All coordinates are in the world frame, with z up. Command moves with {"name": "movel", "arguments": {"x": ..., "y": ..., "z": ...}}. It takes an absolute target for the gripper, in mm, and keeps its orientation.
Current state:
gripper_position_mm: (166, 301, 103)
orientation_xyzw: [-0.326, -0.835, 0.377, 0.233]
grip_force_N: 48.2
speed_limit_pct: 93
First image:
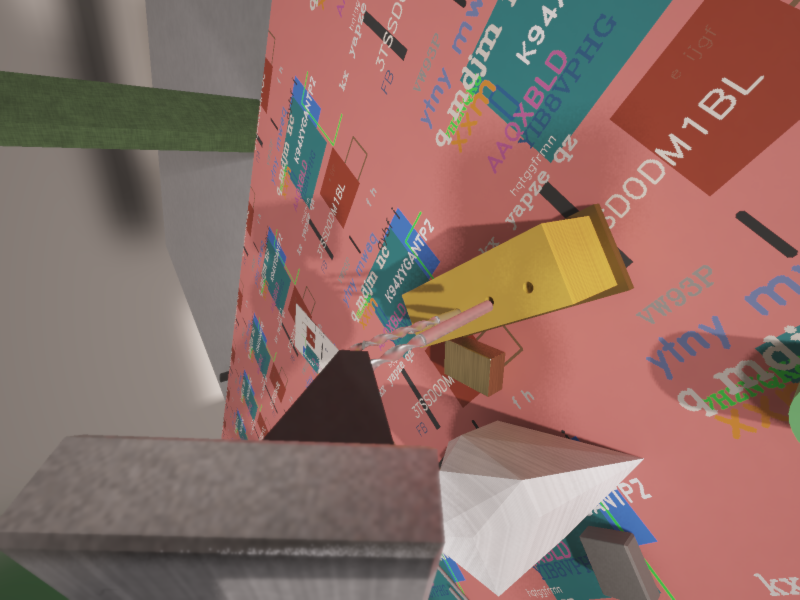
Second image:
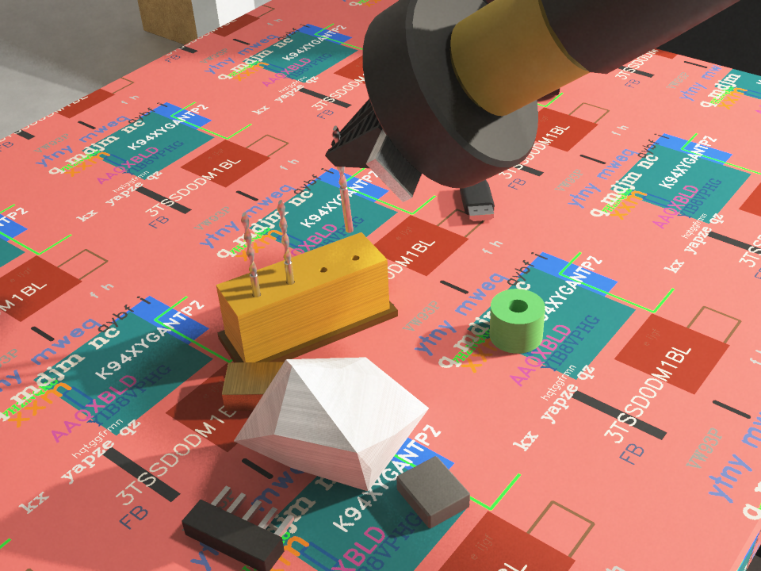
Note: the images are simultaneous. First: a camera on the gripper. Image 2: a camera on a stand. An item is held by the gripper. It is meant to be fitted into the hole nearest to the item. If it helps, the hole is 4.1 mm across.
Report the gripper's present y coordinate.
301 mm

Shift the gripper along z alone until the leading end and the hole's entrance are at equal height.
{"name": "movel", "arguments": {"x": 166, "y": 301, "z": 84}}
